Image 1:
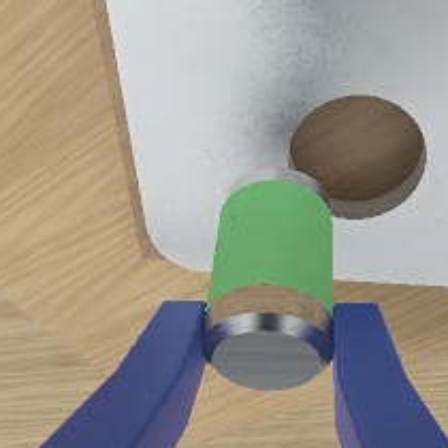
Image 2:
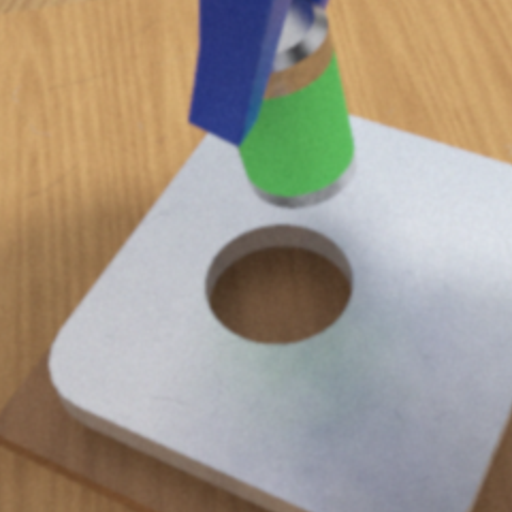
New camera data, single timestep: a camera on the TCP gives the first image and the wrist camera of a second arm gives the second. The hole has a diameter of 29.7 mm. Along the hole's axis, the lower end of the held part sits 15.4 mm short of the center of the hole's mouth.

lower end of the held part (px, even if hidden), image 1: (277, 204)
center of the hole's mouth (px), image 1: (356, 162)
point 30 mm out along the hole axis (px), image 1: (358, 249)
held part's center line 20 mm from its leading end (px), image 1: (272, 281)
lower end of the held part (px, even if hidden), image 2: (304, 174)
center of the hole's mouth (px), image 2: (278, 281)
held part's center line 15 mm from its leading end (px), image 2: (289, 118)
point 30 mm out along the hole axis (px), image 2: (268, 181)
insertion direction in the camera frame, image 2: [0.06, 0.64, 0.76]
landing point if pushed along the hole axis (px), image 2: (307, 223)
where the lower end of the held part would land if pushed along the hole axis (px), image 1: (282, 164)

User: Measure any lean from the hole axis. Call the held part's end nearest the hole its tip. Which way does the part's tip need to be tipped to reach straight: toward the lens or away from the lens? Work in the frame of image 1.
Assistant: Away from the lens, by 8°.

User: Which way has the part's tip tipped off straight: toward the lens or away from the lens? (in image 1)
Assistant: Toward the lens, by 8°.

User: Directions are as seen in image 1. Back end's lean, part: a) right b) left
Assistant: a

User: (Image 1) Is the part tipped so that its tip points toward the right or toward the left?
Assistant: Its tip points toward the left.

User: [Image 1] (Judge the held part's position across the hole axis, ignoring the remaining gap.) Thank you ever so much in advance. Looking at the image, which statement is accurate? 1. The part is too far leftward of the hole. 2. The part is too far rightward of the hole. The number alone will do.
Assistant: 1

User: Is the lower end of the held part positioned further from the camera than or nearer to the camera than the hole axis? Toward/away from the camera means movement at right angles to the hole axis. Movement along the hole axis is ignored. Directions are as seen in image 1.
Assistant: further

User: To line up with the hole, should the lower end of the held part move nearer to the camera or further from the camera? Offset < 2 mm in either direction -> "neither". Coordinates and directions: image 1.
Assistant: neither

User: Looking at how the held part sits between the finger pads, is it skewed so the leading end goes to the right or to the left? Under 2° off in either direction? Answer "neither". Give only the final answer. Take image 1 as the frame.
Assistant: neither

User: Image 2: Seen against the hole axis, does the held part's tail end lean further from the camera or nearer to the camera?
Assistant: further

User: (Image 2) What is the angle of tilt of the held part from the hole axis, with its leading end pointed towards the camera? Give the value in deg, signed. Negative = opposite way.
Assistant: +3

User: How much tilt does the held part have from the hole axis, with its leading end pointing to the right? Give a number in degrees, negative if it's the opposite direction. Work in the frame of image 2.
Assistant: +8

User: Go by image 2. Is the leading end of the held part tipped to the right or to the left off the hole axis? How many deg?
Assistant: 8° right
